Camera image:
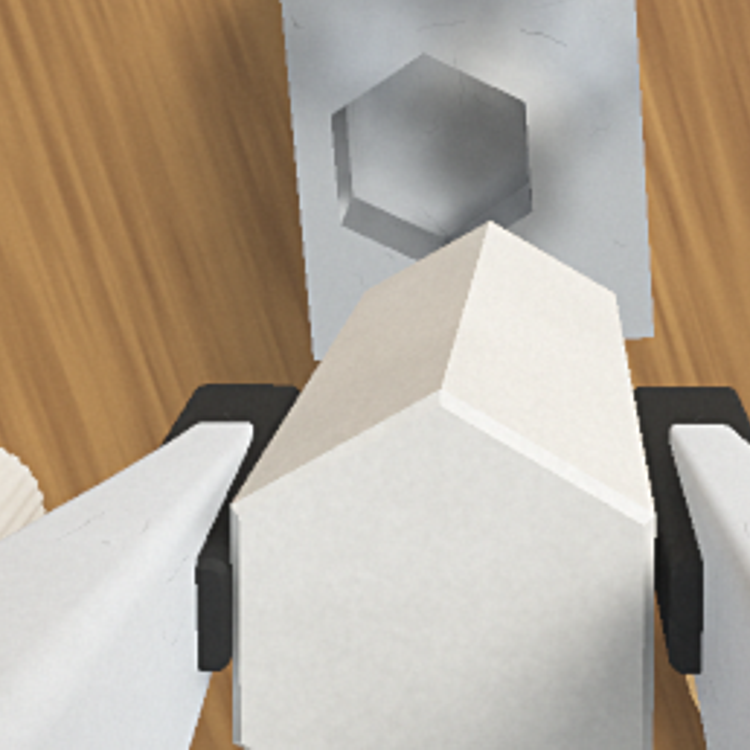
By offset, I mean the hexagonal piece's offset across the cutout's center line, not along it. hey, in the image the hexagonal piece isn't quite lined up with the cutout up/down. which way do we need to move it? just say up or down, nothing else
up
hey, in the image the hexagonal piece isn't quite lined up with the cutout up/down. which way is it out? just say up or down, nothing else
down
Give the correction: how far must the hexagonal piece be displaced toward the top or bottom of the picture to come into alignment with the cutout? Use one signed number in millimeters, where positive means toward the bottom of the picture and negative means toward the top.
-12.9 mm
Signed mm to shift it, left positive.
8.1 mm
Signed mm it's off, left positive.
-8.1 mm
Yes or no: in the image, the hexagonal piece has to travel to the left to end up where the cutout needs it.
Yes
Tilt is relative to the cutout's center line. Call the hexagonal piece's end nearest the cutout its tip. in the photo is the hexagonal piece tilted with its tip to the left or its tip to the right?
right
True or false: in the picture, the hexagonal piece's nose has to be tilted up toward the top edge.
True
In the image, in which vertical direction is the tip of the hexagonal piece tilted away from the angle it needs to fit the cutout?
Down
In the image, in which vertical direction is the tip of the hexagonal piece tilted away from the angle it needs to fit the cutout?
Down
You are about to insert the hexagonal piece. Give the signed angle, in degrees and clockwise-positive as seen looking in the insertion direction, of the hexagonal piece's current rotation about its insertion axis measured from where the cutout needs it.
+4°
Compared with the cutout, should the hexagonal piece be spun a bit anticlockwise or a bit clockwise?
anticlockwise
